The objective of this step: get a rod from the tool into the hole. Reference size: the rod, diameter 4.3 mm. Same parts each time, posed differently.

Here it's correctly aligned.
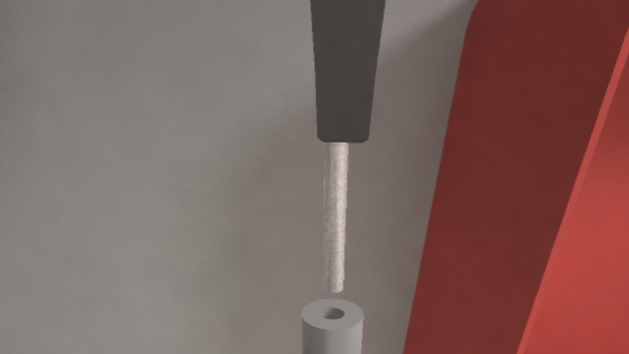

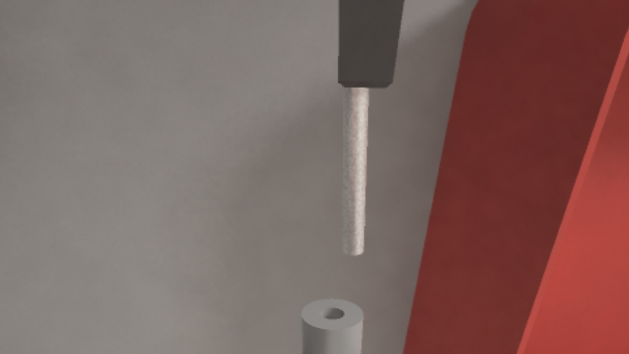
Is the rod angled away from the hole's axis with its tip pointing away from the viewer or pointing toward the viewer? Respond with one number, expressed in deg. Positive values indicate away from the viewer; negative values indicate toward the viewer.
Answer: 2
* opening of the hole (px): (332, 313)

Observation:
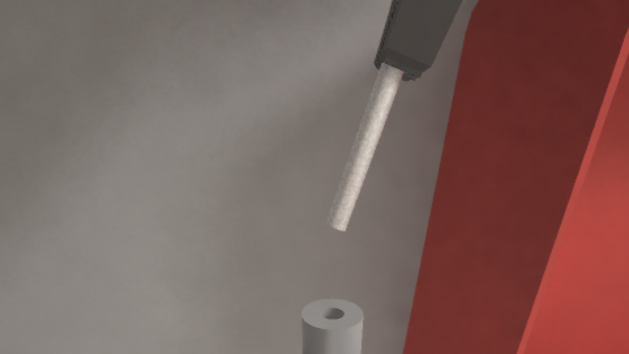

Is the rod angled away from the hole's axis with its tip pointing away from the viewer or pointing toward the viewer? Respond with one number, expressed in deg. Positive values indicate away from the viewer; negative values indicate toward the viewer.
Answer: -10
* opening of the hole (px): (332, 313)

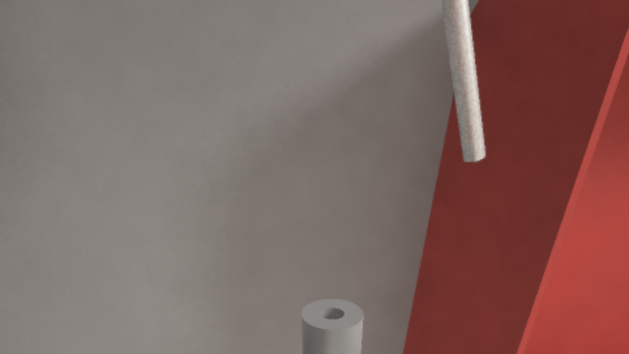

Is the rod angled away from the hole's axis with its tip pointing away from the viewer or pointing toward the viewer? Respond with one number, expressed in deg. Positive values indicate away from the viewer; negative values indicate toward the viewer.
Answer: 8
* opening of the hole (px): (332, 313)

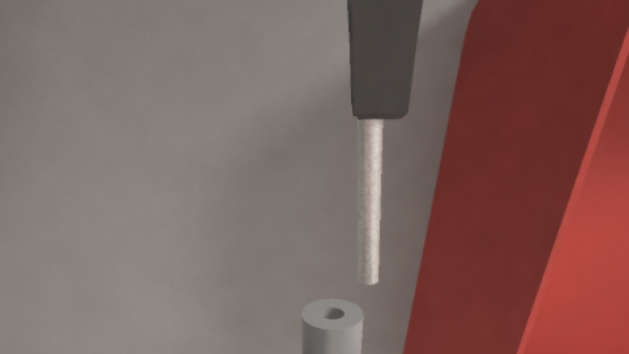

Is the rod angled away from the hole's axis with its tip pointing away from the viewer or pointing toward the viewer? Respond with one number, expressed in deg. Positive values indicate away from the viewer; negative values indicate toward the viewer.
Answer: -3
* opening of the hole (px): (332, 313)

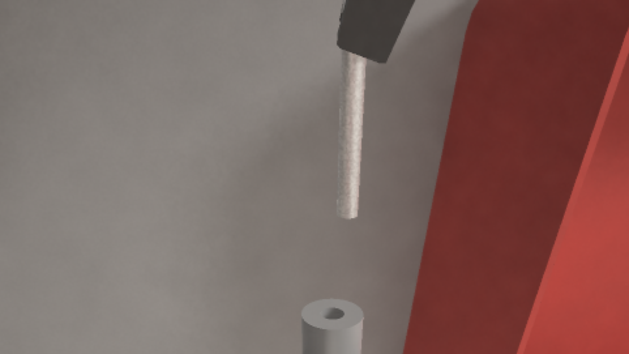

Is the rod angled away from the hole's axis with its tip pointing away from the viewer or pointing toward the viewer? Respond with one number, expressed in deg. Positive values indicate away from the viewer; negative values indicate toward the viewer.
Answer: 1
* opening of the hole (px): (332, 313)

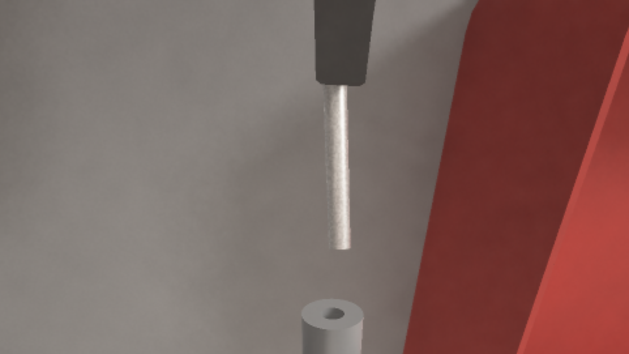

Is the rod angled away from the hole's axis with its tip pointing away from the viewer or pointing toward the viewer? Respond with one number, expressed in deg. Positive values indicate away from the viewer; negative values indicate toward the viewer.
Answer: -15
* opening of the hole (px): (332, 313)

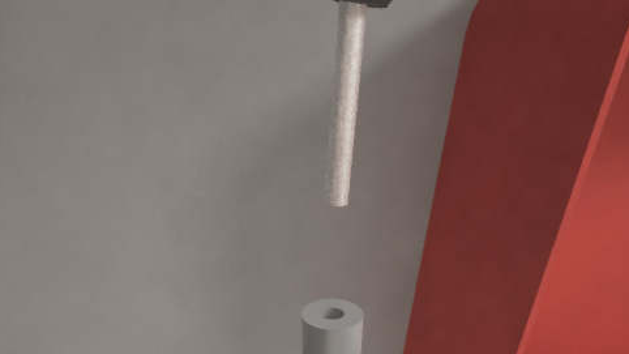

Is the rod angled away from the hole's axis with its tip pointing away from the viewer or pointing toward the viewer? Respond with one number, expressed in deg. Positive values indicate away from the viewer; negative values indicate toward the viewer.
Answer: -2
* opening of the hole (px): (332, 313)
